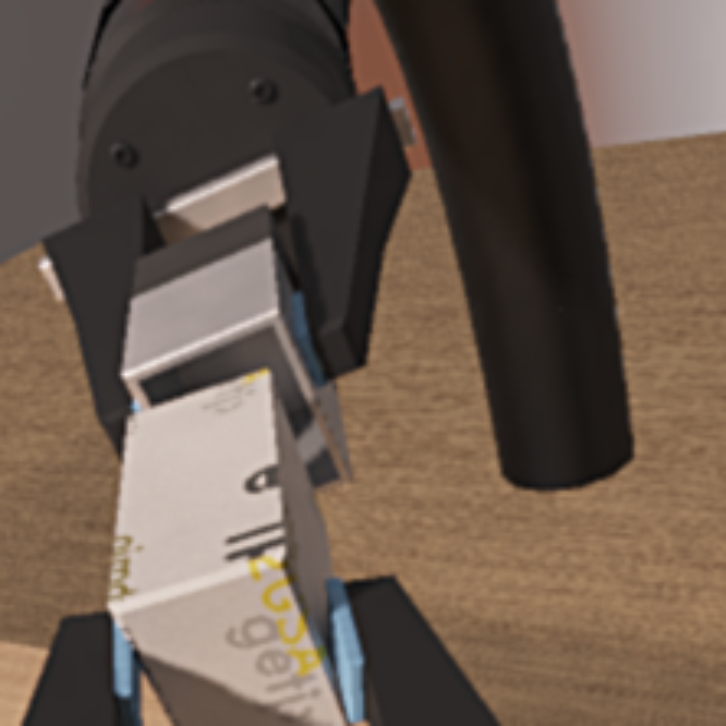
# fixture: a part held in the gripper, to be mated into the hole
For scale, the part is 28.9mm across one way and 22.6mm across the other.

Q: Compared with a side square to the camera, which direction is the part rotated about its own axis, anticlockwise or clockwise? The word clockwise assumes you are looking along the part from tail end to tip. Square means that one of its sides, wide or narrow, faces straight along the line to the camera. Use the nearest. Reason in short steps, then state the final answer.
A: Across its tip, its midline runs from (170, 489) to (292, 449)
Square to the camera, that would run from (165, 470) to (295, 467)
So it's rolled about 19° anticlockwise
=> Anticlockwise
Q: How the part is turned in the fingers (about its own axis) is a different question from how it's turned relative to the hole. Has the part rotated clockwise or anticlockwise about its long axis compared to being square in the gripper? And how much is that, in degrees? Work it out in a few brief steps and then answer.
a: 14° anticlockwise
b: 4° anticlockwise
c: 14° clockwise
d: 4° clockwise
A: Across its tip, its midline runs from (170, 489) to (292, 449)
Square in the fingers, that would run from (166, 475) to (295, 463)
So it's rolled about 14° anticlockwise
=> a
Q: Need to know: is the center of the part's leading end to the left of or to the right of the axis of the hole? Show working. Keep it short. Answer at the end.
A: Tip at (230, 469), hole at (242, 431)
Gap along the axis ≈ 10.8 mm
Pushed straight in, it lands at (230, 437)
Its miss has a component of 12.5 px to the left
Scale that way ≈ 6.06 px/mm
Offset = 12.5 / 6.06 = 2.1 mm
=> Left
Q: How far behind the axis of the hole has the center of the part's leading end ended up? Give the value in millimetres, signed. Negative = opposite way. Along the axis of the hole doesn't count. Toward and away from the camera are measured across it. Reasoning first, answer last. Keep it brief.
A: Tip at (230, 469), hole at (242, 431)
Gap along the axis ≈ 10.8 mm
Pushed straight in, it lands at (230, 437)
Its miss has a component of 5.8 px away from the viewer
Scale that way ≈ 5.48 px/mm
Offset = 5.8 / 5.48 = 1.1 mm
=> 1.1
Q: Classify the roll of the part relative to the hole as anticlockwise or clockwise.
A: Clockwise
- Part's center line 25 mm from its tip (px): (233, 554)
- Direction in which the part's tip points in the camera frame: [-0.05, -0.62, 0.79]
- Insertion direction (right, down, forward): [-0.05, -0.62, 0.79]
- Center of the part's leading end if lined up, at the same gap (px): (243, 463)
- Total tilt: 0°
